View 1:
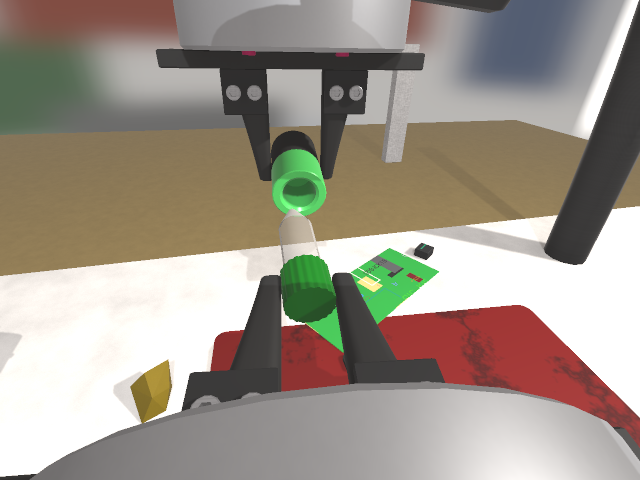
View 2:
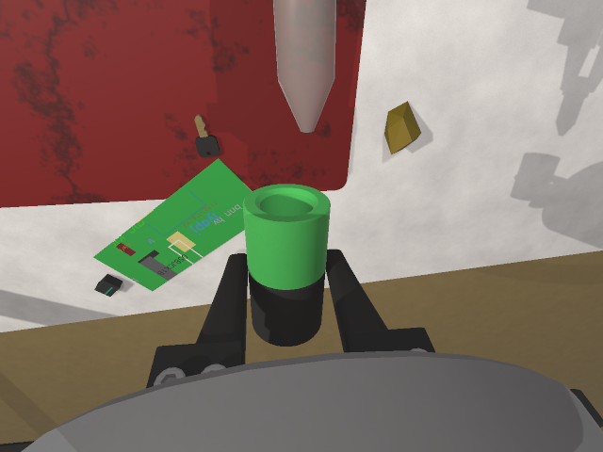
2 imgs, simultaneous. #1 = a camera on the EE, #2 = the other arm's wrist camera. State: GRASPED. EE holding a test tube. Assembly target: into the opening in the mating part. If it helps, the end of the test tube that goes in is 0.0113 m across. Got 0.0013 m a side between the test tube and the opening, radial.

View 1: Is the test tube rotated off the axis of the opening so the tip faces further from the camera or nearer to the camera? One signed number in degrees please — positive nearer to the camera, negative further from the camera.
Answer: 1

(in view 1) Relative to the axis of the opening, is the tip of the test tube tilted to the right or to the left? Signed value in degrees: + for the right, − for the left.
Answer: -3

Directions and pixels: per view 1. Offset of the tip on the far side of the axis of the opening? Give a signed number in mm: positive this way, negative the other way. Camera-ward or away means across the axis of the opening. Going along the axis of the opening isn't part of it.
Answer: -4.9

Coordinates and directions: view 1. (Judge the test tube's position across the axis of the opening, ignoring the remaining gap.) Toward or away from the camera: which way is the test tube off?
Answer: Toward the camera

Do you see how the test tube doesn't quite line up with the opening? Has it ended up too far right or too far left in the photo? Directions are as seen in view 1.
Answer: It's ended up too far left.

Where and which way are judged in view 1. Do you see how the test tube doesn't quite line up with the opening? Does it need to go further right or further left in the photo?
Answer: It needs to go further right.
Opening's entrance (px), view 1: (299, 194)
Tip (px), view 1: (292, 212)
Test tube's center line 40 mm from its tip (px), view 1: (308, 296)
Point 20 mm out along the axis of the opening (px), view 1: (303, 223)
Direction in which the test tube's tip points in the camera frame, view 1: [-0.16, -0.62, 0.77]
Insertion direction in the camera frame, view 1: [-0.11, -0.61, 0.78]
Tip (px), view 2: (307, 130)
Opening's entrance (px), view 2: (286, 200)
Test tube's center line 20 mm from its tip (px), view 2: (305, 21)
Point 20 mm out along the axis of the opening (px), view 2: (286, 121)
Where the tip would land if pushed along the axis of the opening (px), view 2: (304, 208)
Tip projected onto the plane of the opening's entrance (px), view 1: (289, 185)
